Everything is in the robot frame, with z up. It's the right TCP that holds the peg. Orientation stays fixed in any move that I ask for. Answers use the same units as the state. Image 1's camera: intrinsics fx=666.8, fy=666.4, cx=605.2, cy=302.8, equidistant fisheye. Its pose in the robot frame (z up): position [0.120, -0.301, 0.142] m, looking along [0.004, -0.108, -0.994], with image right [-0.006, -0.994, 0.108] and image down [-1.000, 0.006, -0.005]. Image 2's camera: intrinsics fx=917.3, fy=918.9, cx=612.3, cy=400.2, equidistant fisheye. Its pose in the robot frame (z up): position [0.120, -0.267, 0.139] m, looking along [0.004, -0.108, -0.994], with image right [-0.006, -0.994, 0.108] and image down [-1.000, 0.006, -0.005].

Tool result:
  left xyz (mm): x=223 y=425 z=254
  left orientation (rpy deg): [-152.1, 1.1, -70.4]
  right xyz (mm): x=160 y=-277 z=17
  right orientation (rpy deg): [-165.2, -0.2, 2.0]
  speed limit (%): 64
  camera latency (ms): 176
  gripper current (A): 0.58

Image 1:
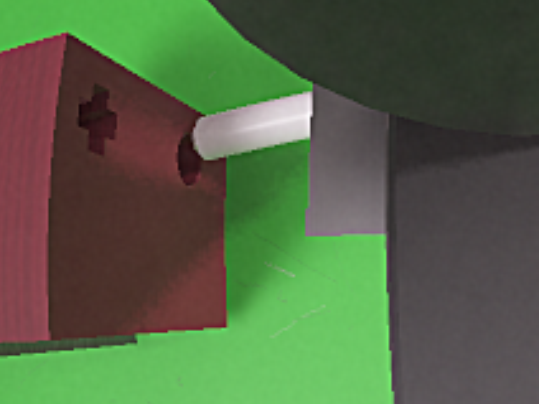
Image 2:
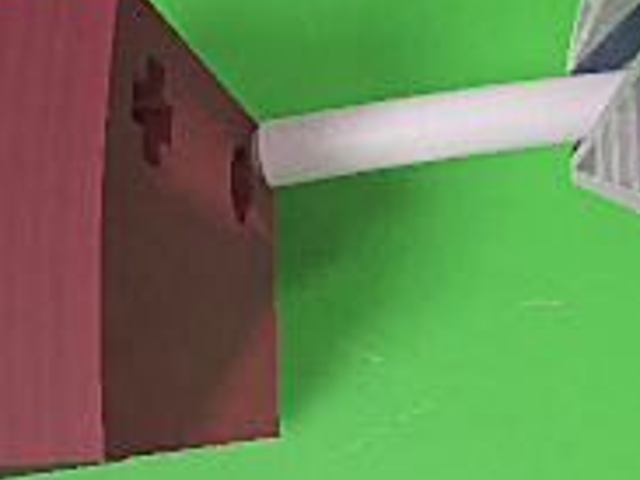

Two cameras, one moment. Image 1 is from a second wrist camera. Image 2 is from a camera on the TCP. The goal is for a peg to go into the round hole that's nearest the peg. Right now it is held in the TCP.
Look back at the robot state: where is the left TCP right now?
x=223 y=425 z=254
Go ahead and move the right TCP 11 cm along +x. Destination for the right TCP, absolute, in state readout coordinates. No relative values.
x=270 y=-277 z=17
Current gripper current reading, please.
0.58 A
